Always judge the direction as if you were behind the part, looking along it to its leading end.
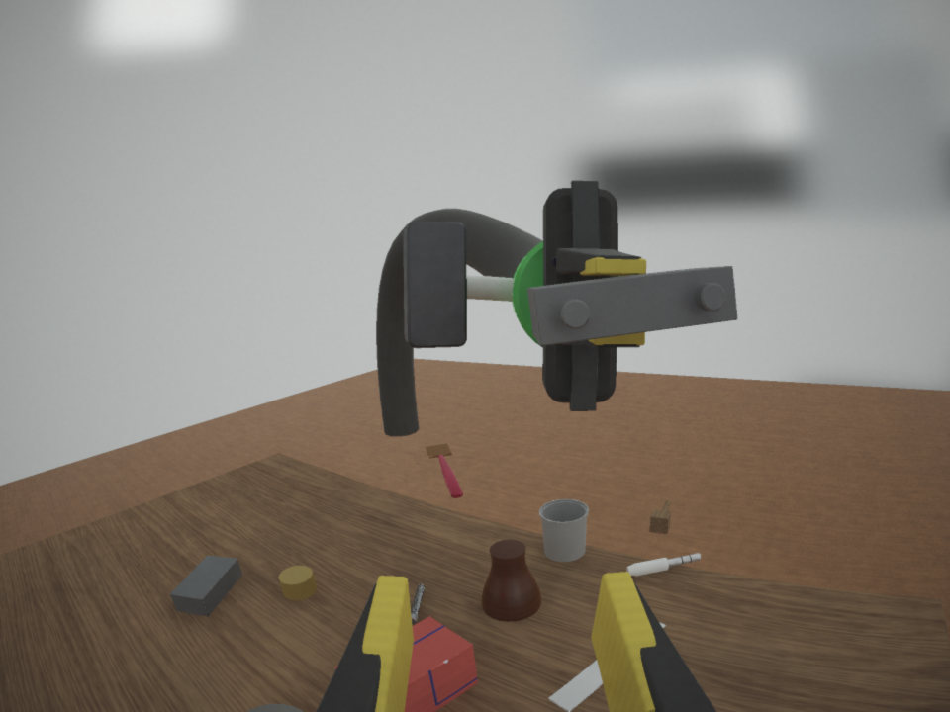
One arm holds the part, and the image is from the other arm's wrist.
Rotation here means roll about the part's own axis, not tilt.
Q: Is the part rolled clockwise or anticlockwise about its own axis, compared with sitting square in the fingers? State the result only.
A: Clockwise
